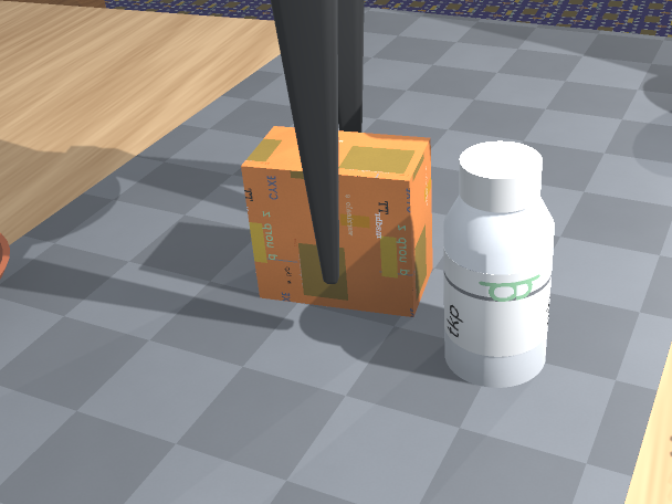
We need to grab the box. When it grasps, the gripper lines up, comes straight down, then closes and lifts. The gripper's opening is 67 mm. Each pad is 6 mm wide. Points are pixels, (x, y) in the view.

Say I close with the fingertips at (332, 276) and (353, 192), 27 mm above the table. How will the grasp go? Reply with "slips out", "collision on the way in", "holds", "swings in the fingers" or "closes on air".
holds
